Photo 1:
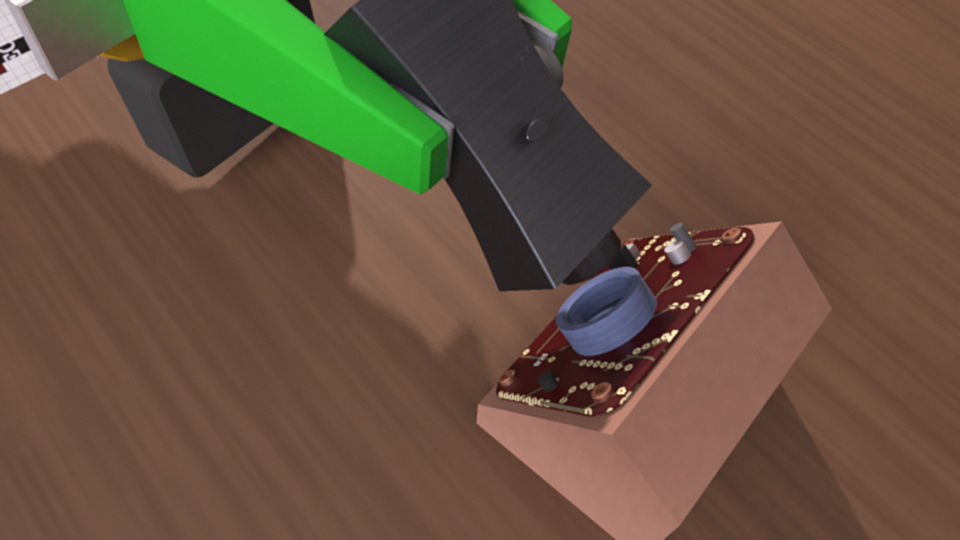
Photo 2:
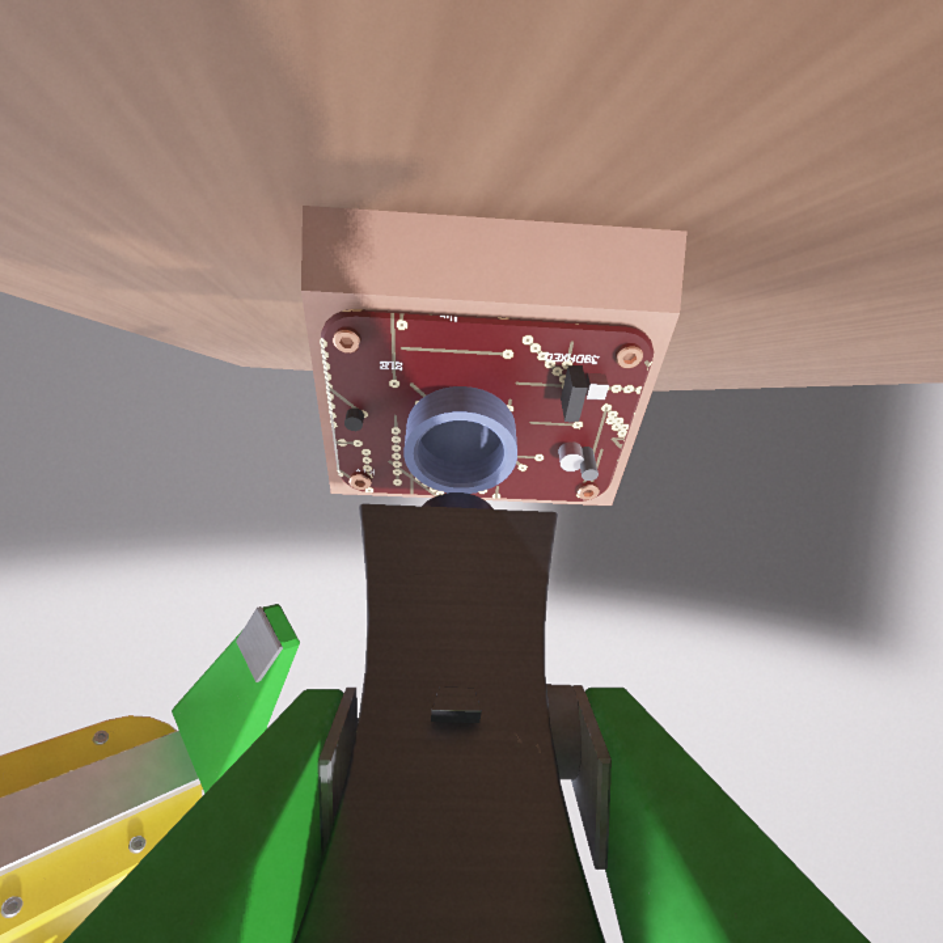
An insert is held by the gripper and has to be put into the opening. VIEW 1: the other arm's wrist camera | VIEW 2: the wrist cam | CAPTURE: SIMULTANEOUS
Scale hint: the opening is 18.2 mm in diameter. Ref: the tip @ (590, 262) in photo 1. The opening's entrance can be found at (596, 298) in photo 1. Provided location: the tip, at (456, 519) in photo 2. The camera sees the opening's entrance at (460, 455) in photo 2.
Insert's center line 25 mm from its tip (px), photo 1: (531, 176)
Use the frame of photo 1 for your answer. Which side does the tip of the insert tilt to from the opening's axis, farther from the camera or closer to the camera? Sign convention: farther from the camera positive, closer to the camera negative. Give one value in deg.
0
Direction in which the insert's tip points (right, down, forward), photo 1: [0.58, 0.76, 0.29]
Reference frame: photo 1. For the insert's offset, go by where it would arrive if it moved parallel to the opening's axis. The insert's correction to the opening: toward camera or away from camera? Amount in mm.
Away from camera, 6.3 mm.
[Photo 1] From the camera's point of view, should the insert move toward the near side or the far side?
Toward the far side.
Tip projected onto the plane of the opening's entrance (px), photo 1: (615, 298)
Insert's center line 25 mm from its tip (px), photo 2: (454, 628)
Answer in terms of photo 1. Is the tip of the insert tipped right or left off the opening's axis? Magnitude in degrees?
0 degrees
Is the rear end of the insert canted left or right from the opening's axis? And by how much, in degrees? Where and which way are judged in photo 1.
0 degrees
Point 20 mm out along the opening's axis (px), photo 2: (459, 530)
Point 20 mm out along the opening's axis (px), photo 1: (552, 234)
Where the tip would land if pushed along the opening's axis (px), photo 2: (457, 480)
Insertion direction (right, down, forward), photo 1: [0.58, 0.76, 0.30]
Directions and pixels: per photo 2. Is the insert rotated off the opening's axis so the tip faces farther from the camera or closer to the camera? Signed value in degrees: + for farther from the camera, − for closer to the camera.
0
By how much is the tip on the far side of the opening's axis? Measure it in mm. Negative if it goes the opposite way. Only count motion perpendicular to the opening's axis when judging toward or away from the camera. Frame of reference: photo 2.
7.3
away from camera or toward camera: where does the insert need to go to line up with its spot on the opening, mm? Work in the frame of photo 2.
toward camera, 7.3 mm
